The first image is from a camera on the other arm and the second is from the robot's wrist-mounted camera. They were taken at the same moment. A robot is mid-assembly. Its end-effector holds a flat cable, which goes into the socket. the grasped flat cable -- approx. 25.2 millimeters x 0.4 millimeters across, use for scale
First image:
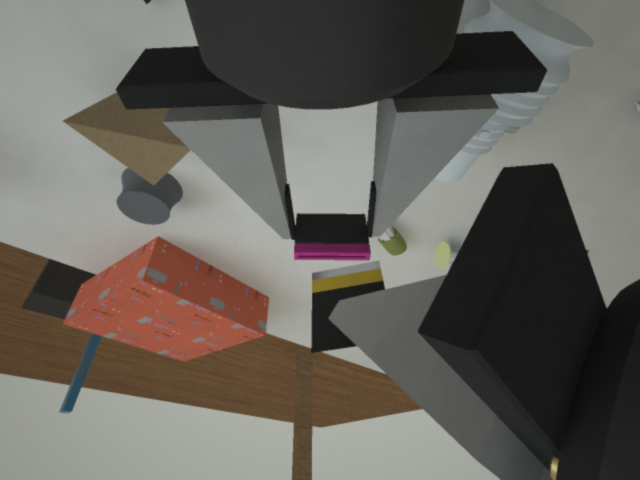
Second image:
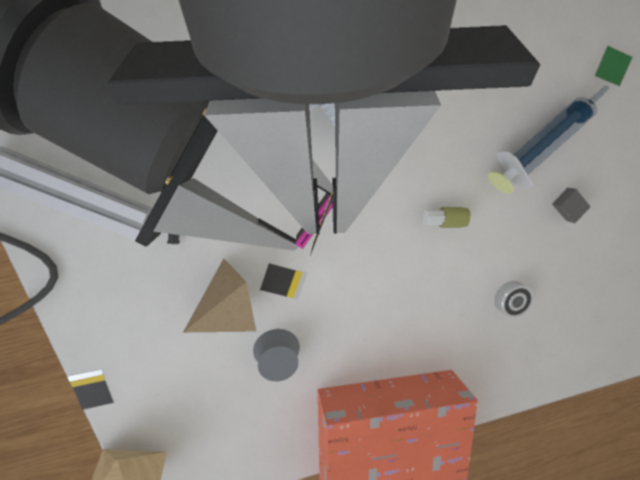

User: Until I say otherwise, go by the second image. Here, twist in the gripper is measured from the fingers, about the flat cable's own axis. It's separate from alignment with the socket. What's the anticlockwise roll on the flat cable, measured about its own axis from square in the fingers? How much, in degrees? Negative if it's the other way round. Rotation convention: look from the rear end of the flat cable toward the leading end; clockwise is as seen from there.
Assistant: -23
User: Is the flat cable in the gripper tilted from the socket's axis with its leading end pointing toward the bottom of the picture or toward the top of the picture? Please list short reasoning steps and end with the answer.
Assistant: Leading end at (322, 217)
30 mm back along its center line: (322, 223)
If it were straight, that would be at (328, 228)
The difference has a component of 4.7 px toward the top of the picture
At about 2.58 px/mm, that's 4.7 / 2.58 = 1.8 mm
Its rear end leans asin(1.8 / 30) = 3° that way, so its leading end points toward the bottom of the picture
Final answer: Down
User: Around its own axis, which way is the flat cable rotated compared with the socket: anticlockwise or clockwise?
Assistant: Anticlockwise
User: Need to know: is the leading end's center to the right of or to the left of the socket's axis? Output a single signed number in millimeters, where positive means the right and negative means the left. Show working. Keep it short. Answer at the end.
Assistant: Leading end at (322, 217), socket at (316, 223)
Gap along the axis ≈ 4.9 mm
Pushed straight in, it lands at (322, 215)
Its miss has a component of 5.9 px to the right
Scale that way ≈ 2.07 px/mm
Offset = 5.9 / 2.07 = 2.9 mm
Final answer: 2.9
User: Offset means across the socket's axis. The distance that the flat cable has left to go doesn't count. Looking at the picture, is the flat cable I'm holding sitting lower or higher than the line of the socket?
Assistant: higher
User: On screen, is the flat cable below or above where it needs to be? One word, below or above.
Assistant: above
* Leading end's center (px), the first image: (345, 267)
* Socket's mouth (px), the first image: (332, 257)
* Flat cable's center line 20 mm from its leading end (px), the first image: (349, 309)
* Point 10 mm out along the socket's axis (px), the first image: (333, 277)
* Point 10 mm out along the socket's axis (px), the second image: (317, 226)
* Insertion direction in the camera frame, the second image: [-0.06, -0.21, 0.98]
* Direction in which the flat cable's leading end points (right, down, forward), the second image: [0.01, -0.15, 0.99]
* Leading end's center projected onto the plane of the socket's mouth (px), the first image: (344, 257)
